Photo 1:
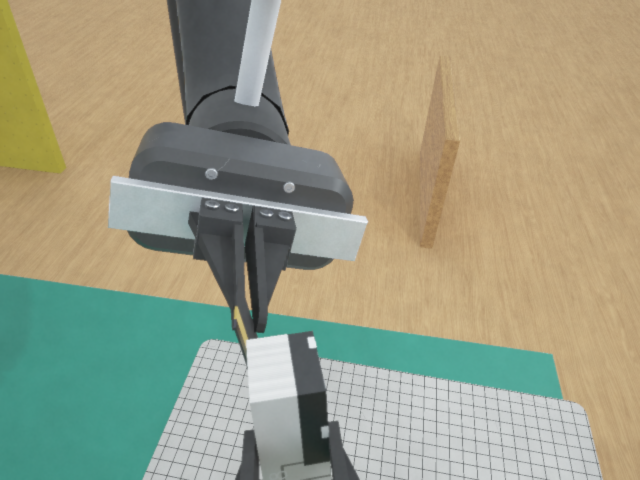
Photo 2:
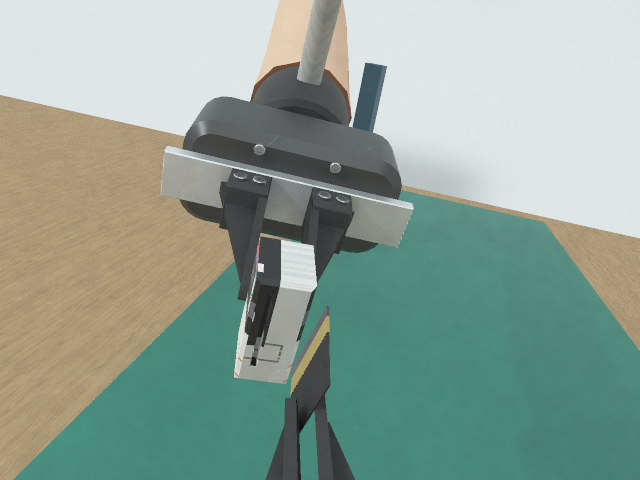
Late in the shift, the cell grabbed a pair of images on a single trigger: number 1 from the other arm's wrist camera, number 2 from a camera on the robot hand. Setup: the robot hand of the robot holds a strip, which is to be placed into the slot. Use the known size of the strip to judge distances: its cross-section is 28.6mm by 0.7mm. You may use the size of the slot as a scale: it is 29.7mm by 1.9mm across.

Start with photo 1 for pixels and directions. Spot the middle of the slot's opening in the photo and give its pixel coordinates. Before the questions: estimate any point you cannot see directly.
(298, 383)

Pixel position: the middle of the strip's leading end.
(247, 366)

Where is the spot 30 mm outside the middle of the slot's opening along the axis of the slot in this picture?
(287, 317)

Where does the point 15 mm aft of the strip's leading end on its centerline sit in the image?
(248, 333)

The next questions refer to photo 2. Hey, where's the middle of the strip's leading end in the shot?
(309, 338)

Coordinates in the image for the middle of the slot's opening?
(261, 333)

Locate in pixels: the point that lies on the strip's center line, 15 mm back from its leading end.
(308, 379)

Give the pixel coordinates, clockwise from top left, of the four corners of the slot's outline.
(267, 295), (274, 296), (255, 366), (249, 366)

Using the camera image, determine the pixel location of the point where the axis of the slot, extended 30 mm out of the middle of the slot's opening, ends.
(256, 416)

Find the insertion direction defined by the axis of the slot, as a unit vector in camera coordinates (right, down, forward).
[-0.06, -0.55, 0.83]

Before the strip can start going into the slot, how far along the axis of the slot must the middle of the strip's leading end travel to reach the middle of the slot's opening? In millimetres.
4.7 mm

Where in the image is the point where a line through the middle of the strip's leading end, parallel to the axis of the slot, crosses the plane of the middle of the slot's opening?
(308, 327)

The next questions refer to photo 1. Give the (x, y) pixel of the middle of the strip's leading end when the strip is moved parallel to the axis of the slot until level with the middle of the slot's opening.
(248, 378)

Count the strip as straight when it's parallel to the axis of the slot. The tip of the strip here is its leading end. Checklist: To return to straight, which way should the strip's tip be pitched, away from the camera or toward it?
The tip should be pitched 3° away from the camera.

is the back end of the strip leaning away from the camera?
yes

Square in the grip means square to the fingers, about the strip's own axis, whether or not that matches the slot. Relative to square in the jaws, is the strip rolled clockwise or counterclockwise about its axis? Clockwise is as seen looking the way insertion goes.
Clockwise

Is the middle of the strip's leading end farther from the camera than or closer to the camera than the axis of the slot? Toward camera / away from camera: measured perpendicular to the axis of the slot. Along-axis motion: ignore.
Closer

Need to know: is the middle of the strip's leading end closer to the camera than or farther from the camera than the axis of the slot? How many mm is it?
4.7 mm closer

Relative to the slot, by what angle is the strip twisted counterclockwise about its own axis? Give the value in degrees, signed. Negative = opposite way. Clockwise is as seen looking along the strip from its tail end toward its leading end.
-7

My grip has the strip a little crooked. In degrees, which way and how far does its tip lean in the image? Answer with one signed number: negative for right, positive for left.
3°

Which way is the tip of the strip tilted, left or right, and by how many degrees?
Left, 3 degrees

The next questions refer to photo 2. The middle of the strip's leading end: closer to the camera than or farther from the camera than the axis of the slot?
Closer

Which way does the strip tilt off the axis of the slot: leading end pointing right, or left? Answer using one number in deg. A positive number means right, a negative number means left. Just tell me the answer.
3
